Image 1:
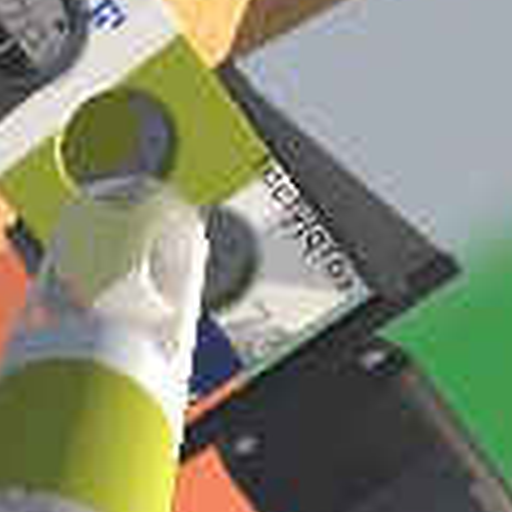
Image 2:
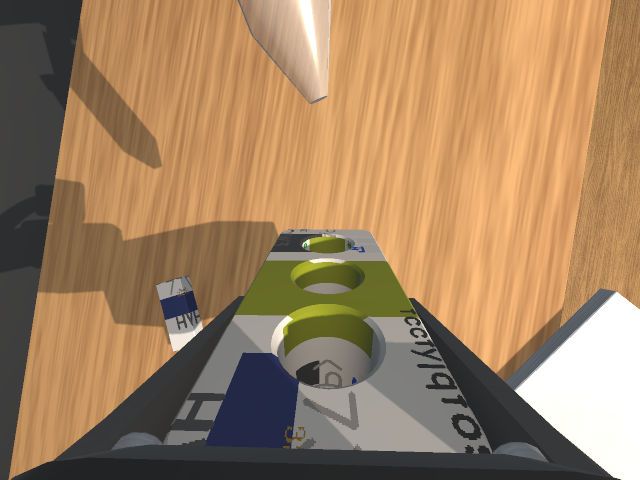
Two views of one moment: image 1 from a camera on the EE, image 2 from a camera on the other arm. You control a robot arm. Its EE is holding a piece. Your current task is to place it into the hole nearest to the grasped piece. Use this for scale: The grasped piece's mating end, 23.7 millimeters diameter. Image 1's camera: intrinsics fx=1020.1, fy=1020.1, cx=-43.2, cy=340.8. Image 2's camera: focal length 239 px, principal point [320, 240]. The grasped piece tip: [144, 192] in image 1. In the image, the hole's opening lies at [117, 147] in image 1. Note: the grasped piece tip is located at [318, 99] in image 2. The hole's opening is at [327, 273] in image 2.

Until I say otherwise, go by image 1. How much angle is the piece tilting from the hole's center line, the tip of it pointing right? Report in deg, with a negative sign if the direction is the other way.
14
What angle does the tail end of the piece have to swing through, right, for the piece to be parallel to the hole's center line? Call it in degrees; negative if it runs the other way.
14
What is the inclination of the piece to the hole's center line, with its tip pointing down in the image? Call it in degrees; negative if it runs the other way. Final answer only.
-16
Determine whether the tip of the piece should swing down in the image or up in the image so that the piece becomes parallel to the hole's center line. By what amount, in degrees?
16° down
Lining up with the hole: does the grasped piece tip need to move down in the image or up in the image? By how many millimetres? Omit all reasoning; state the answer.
2 mm up
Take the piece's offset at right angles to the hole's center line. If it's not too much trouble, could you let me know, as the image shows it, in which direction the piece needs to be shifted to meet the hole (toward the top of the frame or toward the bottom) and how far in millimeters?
Toward the top of the frame, 2 mm
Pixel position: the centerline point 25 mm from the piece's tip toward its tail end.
[126, 257]
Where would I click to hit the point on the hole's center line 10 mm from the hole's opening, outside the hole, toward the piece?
[123, 151]
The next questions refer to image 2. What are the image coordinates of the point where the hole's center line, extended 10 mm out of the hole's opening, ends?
[327, 249]
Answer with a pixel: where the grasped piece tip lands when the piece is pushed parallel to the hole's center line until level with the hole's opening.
[319, 273]
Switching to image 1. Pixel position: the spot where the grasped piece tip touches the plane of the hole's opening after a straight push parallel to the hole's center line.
[105, 154]
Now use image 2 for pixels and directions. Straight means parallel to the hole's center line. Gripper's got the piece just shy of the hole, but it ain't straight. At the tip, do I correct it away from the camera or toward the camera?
Toward
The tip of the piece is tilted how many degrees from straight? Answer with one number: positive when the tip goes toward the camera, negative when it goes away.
-3°
